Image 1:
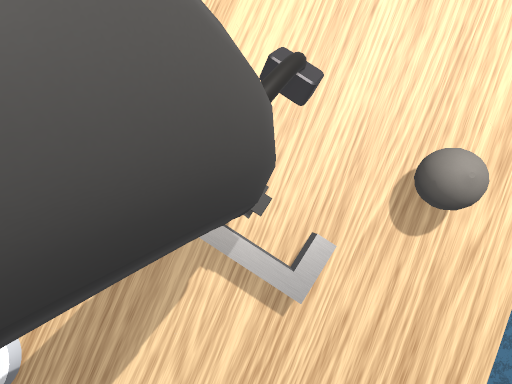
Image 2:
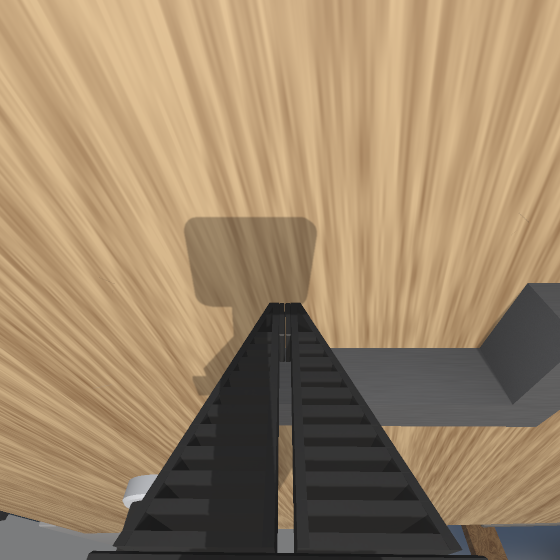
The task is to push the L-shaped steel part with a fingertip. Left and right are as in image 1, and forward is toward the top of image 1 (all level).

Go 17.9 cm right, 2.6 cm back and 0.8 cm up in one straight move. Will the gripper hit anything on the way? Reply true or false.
false
